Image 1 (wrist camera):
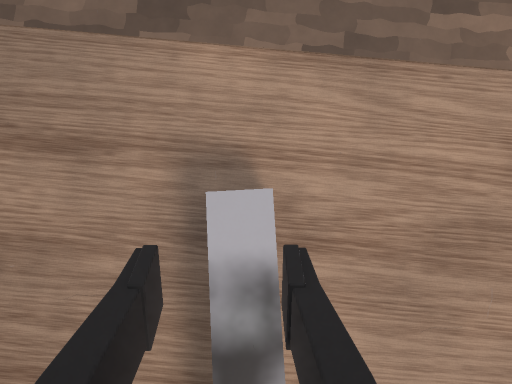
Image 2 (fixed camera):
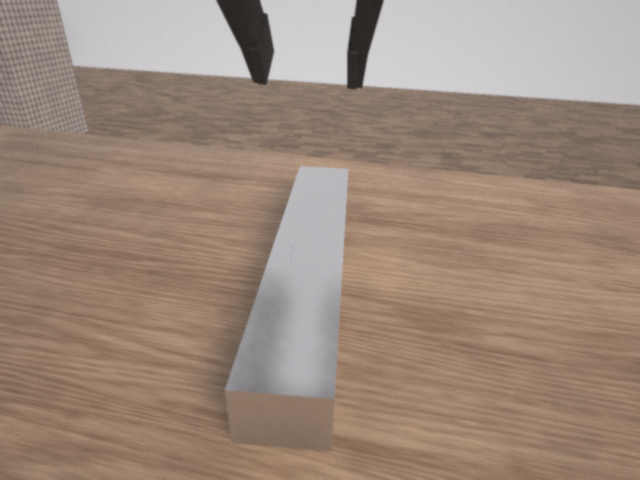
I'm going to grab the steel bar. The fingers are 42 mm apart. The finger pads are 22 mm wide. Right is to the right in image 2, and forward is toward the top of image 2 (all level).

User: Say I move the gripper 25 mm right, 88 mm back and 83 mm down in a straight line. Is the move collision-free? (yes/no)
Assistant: no
